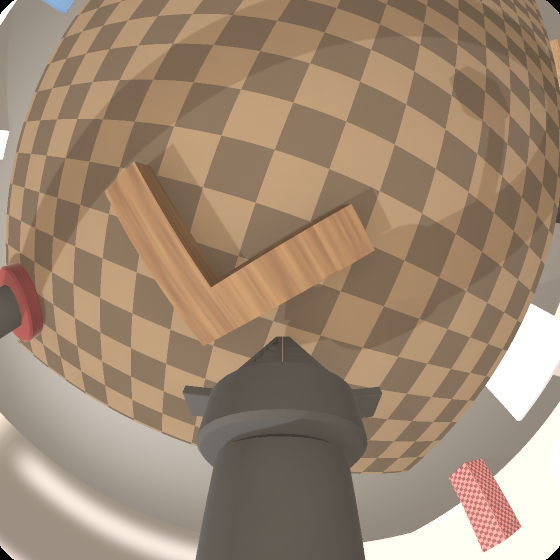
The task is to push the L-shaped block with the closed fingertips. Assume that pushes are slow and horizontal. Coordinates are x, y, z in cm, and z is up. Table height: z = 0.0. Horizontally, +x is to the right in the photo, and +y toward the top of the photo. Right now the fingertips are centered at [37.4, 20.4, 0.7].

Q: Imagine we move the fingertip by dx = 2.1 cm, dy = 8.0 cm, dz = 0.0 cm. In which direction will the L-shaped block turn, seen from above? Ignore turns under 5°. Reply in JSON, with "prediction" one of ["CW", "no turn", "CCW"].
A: {"prediction": "CCW"}
